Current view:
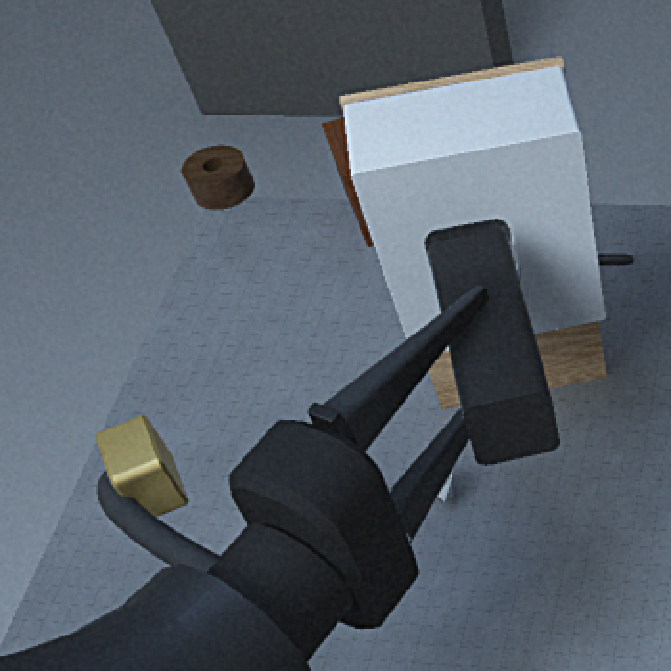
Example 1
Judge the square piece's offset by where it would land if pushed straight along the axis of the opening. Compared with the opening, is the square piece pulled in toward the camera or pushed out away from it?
Pulled in
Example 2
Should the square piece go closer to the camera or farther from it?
Farther
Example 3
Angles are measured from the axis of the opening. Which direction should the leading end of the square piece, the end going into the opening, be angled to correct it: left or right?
right
